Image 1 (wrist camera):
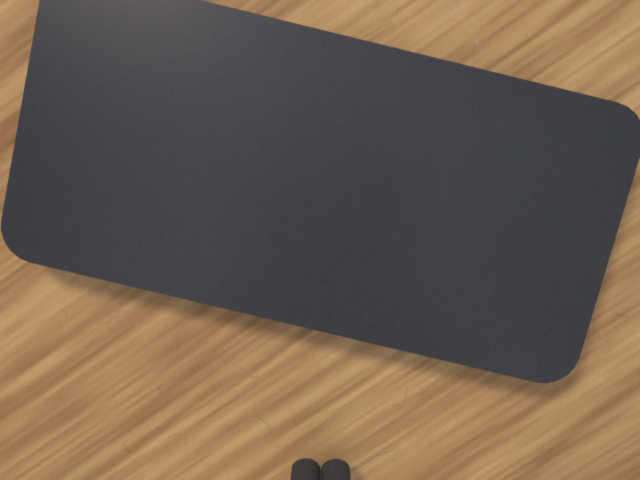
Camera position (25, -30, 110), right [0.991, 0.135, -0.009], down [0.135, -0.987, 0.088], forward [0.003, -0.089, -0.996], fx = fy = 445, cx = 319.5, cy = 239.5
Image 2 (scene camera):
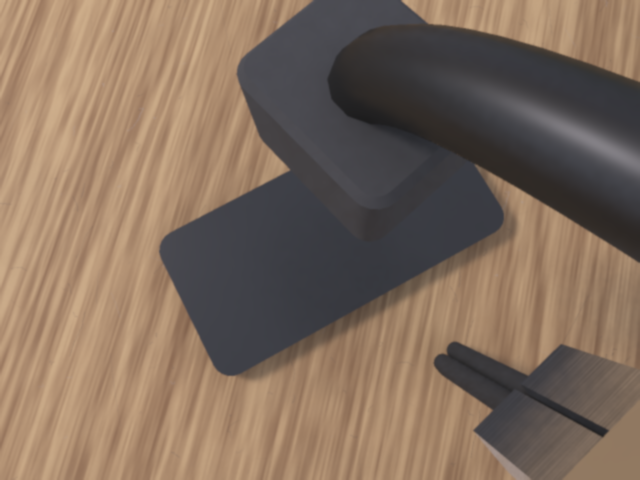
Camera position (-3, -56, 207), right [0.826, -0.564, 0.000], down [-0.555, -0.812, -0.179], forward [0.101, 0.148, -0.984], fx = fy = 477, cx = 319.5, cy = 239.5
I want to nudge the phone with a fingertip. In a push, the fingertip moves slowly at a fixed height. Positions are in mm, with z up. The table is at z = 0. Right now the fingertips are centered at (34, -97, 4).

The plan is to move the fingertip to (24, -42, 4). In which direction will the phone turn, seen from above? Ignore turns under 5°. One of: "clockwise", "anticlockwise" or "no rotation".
no rotation

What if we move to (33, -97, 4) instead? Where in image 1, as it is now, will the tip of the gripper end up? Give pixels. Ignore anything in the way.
(316, 471)
